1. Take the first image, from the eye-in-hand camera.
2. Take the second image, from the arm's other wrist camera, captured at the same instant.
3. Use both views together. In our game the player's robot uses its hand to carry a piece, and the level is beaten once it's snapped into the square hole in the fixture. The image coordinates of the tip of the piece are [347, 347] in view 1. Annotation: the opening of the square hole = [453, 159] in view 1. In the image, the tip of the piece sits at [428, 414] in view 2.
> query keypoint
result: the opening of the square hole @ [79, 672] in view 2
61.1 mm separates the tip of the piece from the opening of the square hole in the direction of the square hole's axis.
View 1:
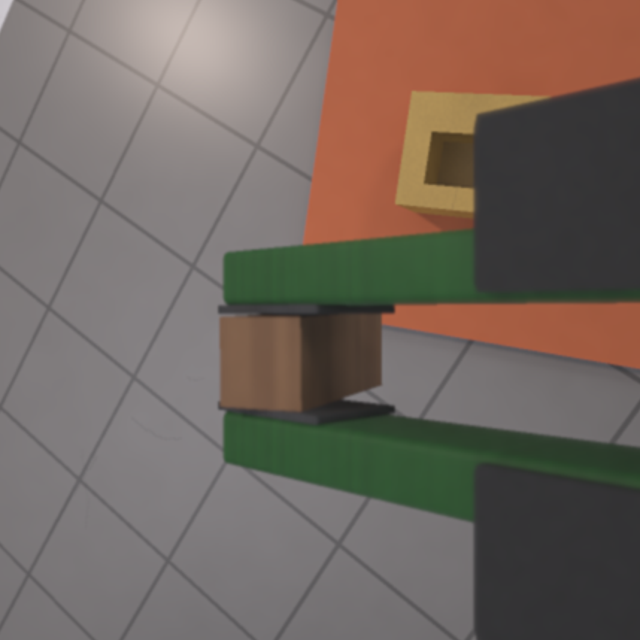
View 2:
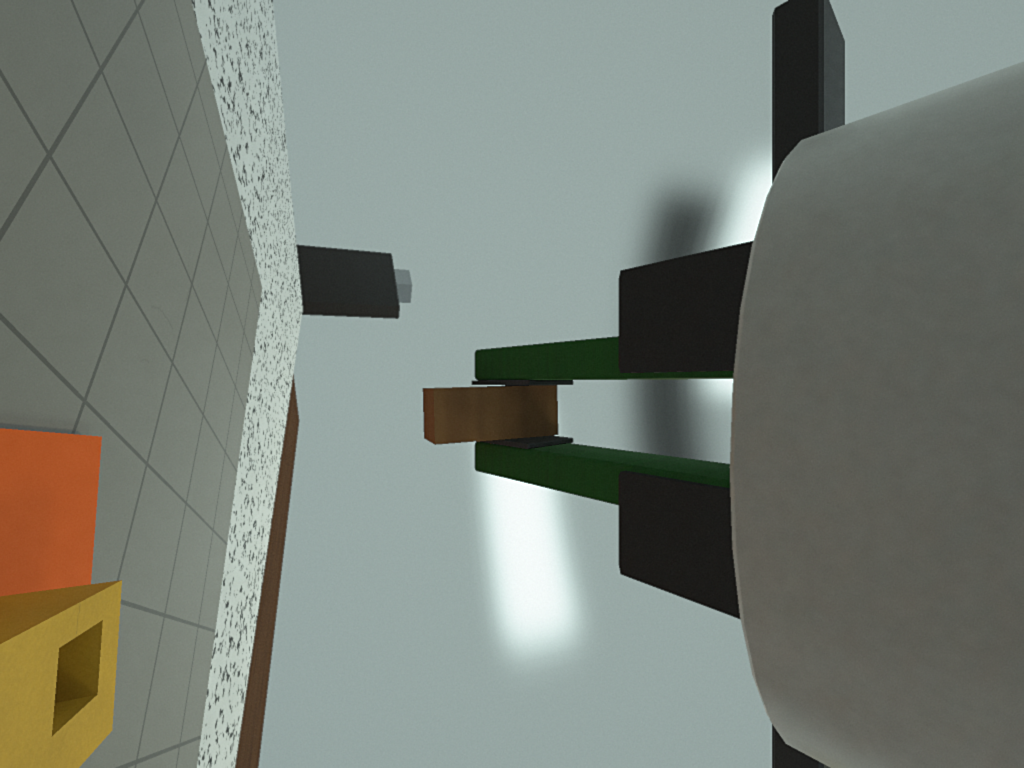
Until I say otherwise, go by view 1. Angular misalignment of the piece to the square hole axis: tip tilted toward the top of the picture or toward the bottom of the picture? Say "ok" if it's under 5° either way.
ok
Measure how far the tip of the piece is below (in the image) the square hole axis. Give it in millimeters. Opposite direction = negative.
42.1
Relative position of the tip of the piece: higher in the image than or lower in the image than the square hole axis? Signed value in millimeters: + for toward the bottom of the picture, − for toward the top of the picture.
42.1
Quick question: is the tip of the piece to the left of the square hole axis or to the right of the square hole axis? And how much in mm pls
left, 4.9 mm
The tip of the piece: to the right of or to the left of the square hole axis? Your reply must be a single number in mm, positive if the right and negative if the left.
-4.9
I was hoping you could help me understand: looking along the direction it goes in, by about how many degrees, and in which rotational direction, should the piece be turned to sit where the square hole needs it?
9° clockwise
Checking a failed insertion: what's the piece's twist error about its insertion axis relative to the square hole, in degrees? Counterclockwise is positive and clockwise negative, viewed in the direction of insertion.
9°
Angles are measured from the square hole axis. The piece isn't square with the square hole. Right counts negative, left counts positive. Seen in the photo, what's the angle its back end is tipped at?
3°
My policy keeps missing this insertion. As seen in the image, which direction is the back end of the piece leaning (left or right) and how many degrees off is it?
Left, 3 degrees
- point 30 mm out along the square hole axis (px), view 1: [422, 134]
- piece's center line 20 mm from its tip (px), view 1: [294, 356]
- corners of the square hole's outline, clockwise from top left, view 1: [431, 131], [484, 134], [476, 188], [423, 184]
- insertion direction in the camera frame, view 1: [0.41, -0.01, 0.91]
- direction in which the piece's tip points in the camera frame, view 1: [0.46, -0.02, 0.89]
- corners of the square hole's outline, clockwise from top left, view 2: [59, 648], [102, 619], [97, 694], [51, 736]
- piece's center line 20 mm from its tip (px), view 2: [508, 410]
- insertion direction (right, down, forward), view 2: [-0.94, 0.01, -0.34]
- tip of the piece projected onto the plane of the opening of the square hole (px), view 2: [93, 426]
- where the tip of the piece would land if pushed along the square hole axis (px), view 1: [433, 334]
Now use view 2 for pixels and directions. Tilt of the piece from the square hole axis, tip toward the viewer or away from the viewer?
toward
